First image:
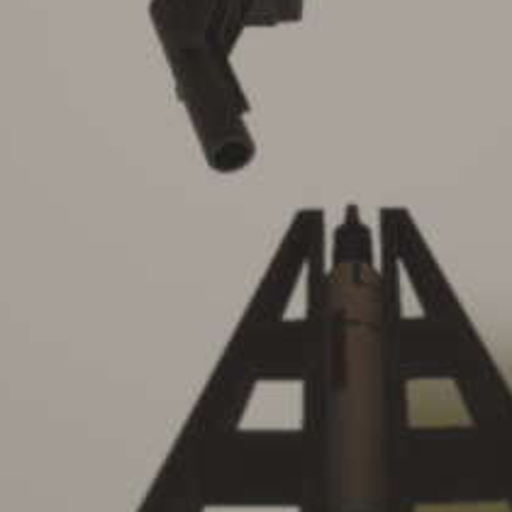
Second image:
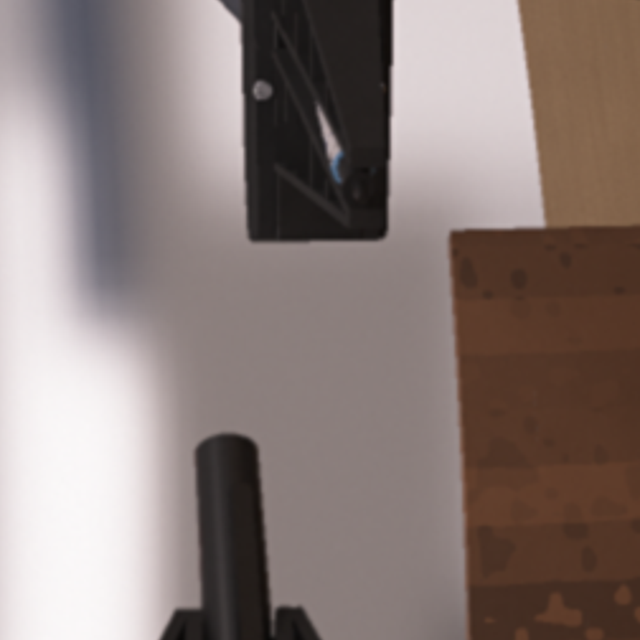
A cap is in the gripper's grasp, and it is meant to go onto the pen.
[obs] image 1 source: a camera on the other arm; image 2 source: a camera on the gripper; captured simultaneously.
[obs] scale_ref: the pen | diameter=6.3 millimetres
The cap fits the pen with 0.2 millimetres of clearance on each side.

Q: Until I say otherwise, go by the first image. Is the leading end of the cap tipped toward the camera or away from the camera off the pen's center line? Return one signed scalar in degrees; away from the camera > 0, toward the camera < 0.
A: +1
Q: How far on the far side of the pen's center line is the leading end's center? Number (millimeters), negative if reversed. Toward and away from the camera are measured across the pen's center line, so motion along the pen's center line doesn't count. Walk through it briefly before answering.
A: The first image: leading end at (231, 154), pen at (352, 207)
The second image: leading end at (226, 450), pen at (362, 199)
Let g be the gap along the axis, d the offset away from the first image's camera, and s the offset to the right in the first image
s ≈ -20.6 mm
In the first image it looks 10.5 mm out along the axis: 0.68 g - 0.73 d - 0.06 s = 10.5
In the second image it looks -29.4 mm across the axis (right is positive): -0.98 d + 0.18 s = -29.4
Solving: g = 41.8 mm, d = 26.2 mm
Answer: +26.2
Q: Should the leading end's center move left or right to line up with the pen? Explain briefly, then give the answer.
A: Leading end at (231, 154), pen at (352, 207)
Gap along the axis ≈ 41.3 mm
Pushed straight on, it lands at (214, 315)
Its miss has a component of 131.8 px left
Scale that way ≈ 6.39 px/mm
Offset = 131.8 / 6.39 = 20.6 mm
Answer: right
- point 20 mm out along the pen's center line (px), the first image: (350, 124)
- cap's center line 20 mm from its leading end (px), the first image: (204, 92)
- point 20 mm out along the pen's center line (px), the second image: (375, 250)
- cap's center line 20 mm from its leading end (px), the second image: (233, 564)
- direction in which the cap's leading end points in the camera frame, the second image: [-0.02, -0.76, 0.65]
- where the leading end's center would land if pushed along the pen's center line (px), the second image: (225, 317)
